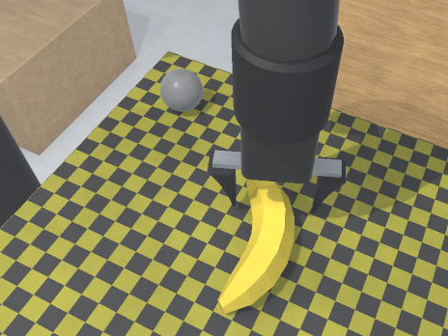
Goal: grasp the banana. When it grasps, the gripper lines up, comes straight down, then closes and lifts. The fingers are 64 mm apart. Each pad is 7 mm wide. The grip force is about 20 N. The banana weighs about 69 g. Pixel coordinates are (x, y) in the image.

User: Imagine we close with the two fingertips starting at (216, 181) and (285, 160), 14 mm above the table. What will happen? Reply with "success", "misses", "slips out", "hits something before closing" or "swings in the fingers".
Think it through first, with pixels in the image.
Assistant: Way in: clear.
Between the pads: nothing. They close 2 mm short of it.
Answer: misses
